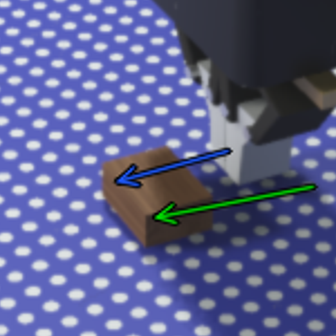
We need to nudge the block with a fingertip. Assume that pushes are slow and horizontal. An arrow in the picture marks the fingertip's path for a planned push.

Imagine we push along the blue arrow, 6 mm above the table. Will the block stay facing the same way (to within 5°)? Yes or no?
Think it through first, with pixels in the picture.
The push goes from (228, 151) to (118, 180).
In the picture, it goes mostly left.
The center of mass is at (156, 195).
The push's line passes above the center of mass.
Pushing left, above the center of mass, turns it counterclockwise.
Answer: No
